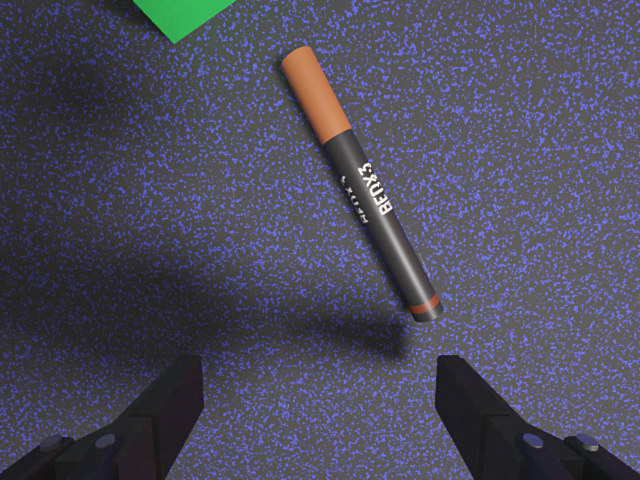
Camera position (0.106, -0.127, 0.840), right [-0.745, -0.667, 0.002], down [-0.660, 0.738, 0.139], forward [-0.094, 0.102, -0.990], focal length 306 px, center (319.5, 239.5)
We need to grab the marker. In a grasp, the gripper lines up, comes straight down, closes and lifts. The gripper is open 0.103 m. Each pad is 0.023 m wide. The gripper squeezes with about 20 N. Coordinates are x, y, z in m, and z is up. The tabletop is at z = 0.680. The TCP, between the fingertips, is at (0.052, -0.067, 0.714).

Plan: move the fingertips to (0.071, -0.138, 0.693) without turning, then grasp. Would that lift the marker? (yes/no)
no
